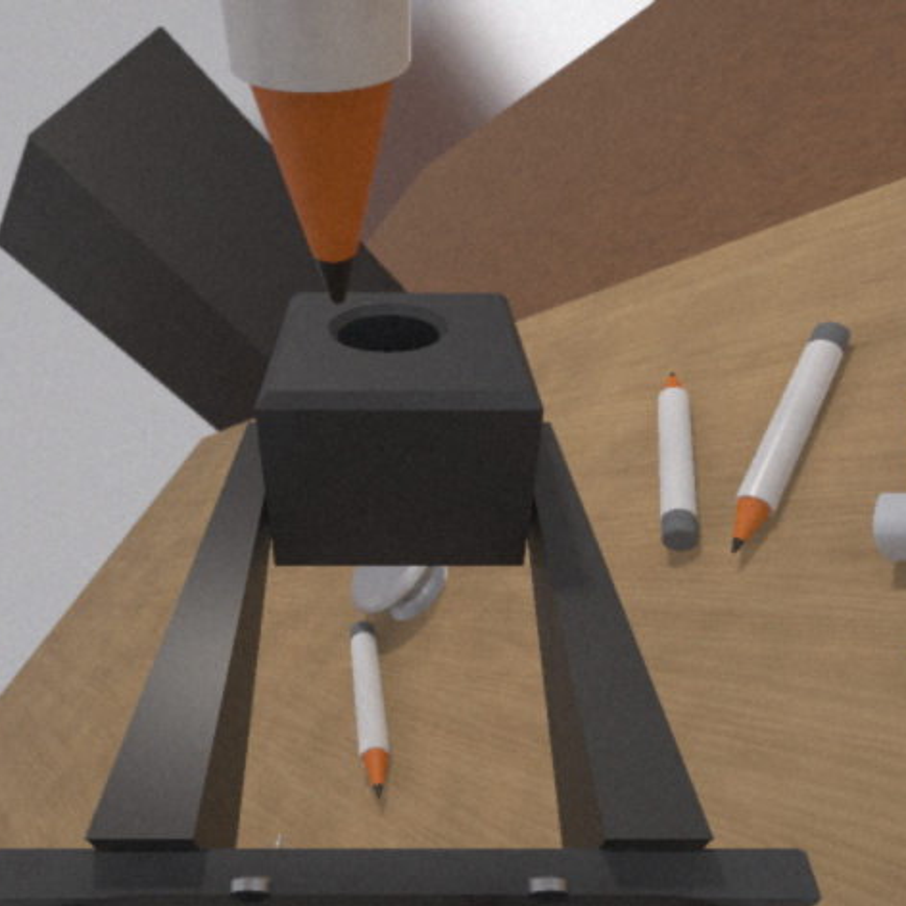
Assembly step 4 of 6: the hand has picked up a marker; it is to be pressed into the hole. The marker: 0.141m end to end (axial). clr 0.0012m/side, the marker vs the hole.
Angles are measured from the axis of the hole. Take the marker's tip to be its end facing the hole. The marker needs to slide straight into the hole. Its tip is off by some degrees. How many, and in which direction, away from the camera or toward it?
10.6 degrees, away from the camera.
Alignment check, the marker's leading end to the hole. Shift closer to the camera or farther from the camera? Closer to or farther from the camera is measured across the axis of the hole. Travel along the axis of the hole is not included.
Farther
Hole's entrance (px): (388, 326)
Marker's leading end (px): (338, 300)
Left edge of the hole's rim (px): (337, 327)
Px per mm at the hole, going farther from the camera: 2.1
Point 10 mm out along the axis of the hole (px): (388, 275)
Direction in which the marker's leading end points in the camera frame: [0.01, 0.71, 0.70]
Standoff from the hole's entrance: 23 mm
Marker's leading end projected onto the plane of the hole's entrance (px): (345, 457)
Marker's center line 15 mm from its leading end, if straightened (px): (331, 170)
